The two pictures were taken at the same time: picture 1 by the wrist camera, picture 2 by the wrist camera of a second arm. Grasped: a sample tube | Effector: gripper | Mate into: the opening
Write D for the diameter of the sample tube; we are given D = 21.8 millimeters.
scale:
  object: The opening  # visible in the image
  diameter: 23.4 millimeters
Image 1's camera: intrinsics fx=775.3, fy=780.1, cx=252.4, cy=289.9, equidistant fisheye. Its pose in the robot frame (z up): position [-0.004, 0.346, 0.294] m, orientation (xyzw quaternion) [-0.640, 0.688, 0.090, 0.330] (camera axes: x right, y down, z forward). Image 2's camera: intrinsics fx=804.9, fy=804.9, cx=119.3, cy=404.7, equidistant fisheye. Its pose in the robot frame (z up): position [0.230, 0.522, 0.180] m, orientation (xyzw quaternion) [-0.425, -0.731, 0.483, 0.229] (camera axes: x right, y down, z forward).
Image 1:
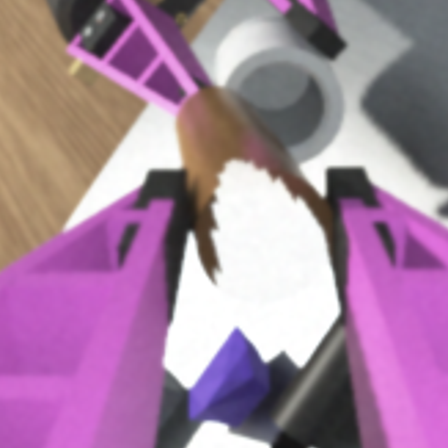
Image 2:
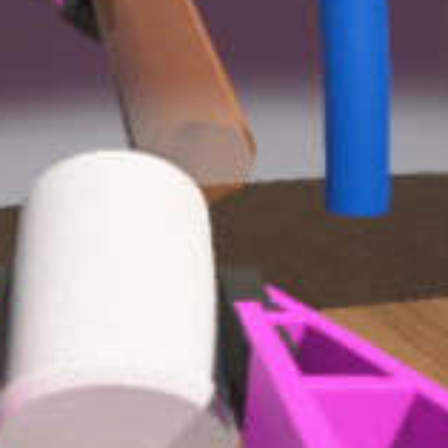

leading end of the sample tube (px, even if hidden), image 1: (215, 126)
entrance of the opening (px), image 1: (281, 108)
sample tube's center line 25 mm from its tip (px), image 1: (224, 145)
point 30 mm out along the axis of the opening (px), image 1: (290, 143)
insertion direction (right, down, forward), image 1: [-0.04, -0.48, 0.88]
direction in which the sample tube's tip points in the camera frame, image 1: [-0.13, -0.38, 0.91]
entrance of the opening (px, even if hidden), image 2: (114, 224)
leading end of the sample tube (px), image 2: (196, 165)
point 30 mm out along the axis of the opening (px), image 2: (115, 126)
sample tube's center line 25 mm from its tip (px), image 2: (170, 87)
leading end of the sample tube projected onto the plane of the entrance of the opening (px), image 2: (198, 179)
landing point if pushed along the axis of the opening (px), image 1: (215, 122)

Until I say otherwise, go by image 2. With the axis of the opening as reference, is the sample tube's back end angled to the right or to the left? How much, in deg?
8° left

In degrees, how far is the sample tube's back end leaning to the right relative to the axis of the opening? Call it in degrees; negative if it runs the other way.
-8

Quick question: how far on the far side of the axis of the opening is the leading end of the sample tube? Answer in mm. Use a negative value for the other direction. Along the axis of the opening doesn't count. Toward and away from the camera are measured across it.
-10.0

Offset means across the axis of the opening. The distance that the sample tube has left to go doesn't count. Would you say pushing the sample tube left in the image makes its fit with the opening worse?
No

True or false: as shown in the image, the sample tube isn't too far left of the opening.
True
